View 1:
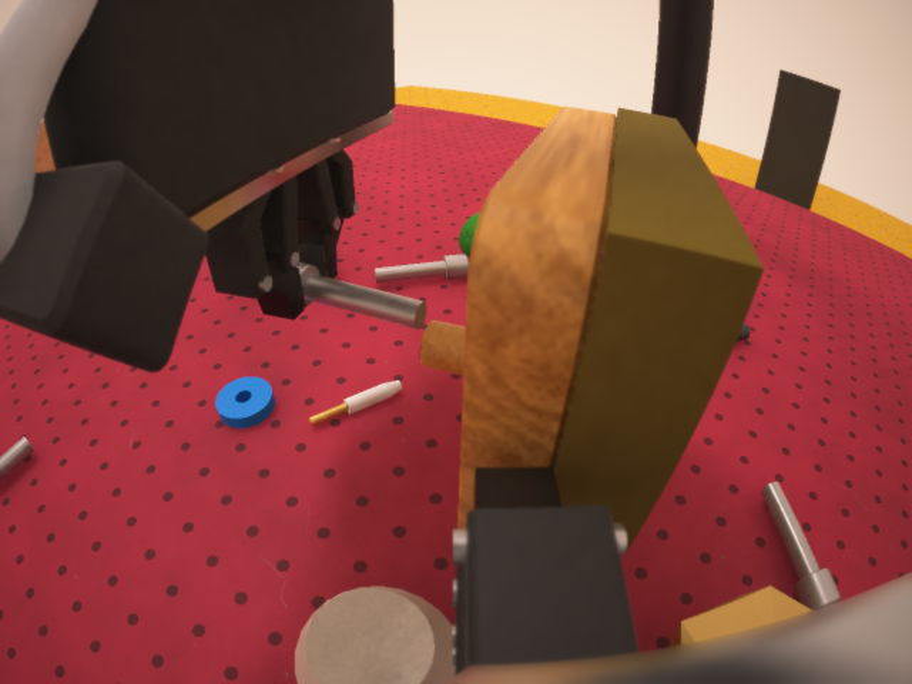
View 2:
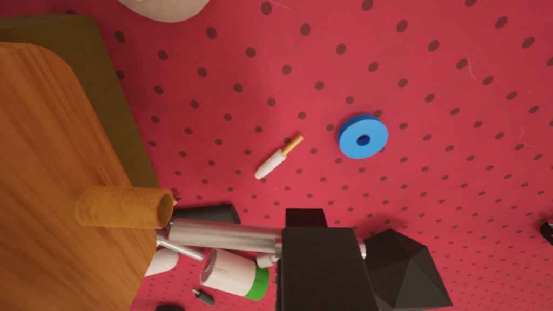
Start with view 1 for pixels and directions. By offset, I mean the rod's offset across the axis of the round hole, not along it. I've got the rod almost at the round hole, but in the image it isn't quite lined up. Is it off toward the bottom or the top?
top
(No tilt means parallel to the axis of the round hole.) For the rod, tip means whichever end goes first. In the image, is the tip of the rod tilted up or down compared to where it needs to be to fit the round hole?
down
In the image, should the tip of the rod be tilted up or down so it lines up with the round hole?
up
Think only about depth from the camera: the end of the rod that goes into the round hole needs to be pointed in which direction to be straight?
Away from the camera
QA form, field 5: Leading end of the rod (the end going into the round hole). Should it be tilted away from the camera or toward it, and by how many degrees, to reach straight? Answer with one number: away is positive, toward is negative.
3°
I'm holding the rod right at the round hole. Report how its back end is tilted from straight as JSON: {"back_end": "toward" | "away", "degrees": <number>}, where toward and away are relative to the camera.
{"back_end": "away", "degrees": 3}
